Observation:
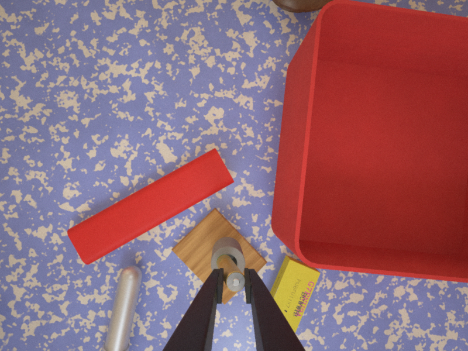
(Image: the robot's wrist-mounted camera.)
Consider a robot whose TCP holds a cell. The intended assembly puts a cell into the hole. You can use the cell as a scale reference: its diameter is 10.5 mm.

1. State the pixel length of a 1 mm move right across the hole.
1.5
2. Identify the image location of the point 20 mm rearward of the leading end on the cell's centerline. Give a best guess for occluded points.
(228, 269)
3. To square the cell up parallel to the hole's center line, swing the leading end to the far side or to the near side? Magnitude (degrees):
3 deg to the near side
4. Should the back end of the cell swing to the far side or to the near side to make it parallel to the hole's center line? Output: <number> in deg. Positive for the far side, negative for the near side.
3
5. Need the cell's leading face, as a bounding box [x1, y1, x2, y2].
[216, 254, 231, 269]
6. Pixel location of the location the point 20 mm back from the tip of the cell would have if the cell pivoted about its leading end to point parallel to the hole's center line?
(224, 272)
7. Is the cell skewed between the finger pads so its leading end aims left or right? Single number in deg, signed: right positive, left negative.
-10
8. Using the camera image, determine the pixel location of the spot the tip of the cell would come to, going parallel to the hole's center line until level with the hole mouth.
(223, 260)
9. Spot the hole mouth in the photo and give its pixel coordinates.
(228, 264)
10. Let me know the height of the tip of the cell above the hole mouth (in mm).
3.6
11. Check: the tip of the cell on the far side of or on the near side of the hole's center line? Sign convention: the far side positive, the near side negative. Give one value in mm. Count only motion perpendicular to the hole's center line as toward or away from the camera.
-2.5
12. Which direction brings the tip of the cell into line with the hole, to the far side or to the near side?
Far side
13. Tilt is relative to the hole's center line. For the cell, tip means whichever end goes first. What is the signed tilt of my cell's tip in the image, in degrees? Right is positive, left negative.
-7°
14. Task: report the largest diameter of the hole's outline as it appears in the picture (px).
19
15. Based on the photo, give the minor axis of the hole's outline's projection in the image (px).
18
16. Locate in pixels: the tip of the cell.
(224, 262)
